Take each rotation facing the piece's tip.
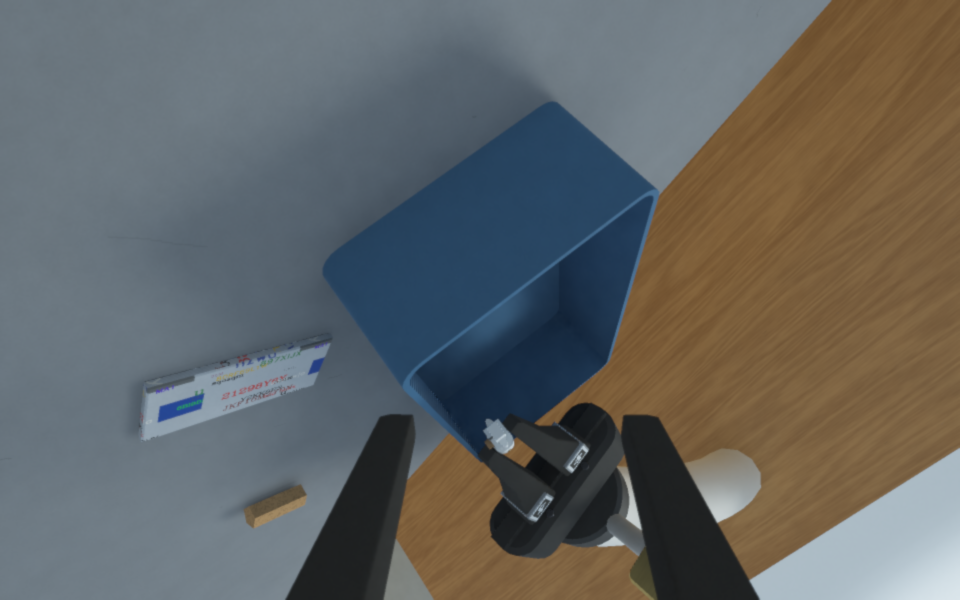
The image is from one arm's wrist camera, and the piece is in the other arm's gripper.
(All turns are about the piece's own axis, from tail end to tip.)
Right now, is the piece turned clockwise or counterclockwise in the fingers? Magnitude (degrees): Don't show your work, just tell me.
14° clockwise
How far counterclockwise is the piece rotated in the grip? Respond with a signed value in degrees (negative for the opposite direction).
-14
